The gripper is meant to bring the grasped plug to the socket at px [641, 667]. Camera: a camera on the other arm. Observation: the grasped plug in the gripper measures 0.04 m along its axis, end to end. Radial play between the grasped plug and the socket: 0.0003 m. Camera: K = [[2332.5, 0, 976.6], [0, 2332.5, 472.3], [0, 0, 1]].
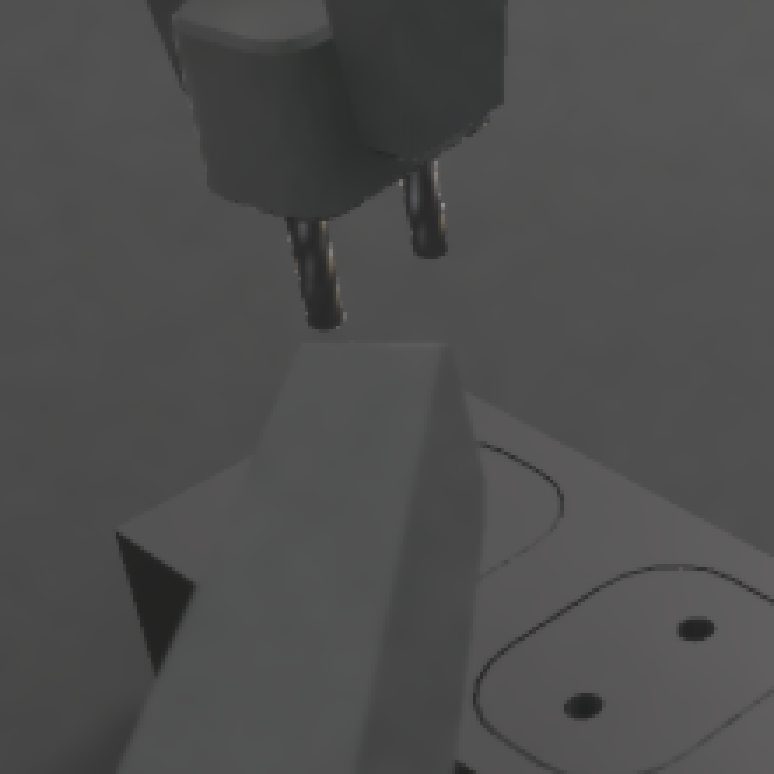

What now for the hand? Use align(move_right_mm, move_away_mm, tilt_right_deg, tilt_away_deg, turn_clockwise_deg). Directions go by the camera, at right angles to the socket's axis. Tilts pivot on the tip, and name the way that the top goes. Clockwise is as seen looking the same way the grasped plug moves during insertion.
align(24.2, -31.0, 0, 0, 10)
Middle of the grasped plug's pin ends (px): (380, 287)
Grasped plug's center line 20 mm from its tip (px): (353, 140)
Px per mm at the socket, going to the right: 8.2
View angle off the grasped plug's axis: 60 degrees
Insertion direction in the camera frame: [0.01, 0.81, 0.58]
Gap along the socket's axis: 40.5 mm
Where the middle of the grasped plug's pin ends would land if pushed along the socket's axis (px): (428, 550)
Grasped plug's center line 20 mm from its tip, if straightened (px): (353, 140)
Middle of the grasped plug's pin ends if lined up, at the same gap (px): (608, 395)
